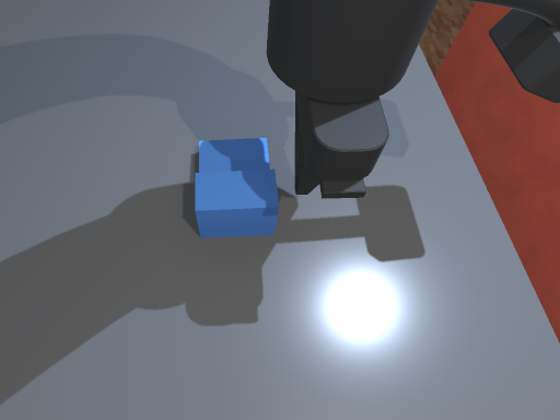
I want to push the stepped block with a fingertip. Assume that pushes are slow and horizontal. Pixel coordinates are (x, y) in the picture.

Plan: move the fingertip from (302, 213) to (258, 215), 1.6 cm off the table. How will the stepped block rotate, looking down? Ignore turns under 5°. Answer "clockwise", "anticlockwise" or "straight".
clockwise
